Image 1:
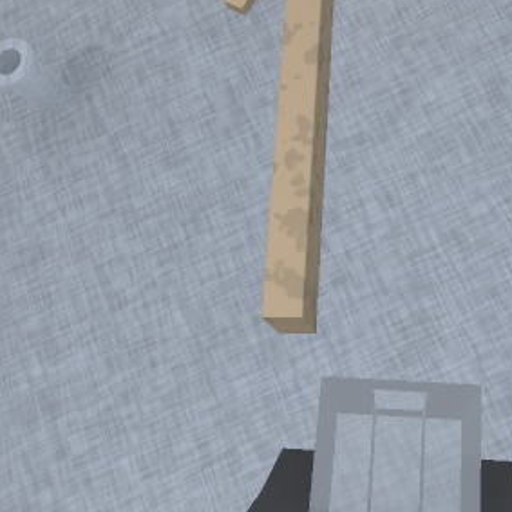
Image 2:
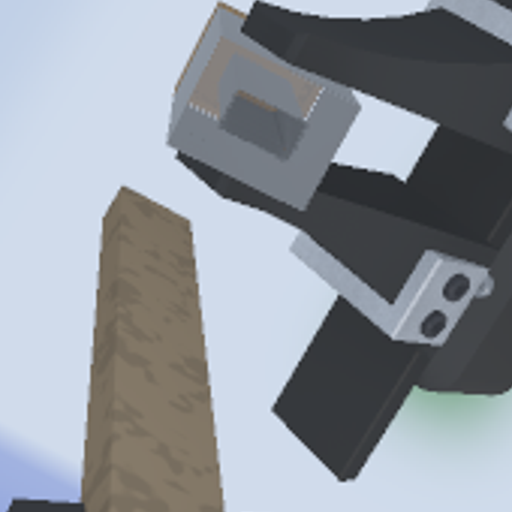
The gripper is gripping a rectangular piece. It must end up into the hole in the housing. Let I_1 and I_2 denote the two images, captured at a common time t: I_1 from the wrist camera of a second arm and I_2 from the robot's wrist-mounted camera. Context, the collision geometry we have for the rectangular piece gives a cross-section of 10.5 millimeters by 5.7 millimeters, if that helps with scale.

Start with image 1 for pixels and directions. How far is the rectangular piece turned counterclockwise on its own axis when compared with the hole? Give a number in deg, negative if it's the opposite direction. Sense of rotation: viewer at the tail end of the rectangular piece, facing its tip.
-4

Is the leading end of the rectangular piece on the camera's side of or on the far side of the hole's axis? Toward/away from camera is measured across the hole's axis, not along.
Far side

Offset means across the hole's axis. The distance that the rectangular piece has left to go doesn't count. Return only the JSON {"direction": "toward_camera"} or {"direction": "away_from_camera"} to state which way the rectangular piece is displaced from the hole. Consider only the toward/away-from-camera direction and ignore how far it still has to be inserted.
{"direction": "away_from_camera"}

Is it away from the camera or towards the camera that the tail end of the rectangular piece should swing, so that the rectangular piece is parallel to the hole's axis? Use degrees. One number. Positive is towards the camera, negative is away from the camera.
-5

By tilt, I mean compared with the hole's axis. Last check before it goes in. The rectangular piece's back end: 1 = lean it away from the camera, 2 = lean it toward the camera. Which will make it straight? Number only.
1

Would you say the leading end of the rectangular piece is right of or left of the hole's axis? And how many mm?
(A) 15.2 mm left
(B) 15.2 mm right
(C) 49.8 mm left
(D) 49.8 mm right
A

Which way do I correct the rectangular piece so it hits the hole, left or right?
right
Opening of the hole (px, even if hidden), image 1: [400, 400]
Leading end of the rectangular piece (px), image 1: [290, 325]
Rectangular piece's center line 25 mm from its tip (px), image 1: [300, 166]
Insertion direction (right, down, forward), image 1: [-0.06, 0.93, -0.36]
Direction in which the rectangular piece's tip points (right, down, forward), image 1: [-0.02, 0.96, -0.29]
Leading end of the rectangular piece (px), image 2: [146, 220]
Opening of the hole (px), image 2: [263, 126]
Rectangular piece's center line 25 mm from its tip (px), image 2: [148, 301]
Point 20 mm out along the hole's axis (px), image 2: [270, 162]
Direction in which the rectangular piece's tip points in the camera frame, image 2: [-0.04, -0.38, 0.92]
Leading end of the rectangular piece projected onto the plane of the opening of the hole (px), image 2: [151, 195]
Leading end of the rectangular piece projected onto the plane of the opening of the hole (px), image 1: [280, 408]

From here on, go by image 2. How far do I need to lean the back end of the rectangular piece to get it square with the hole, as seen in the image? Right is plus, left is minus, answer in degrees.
-3°
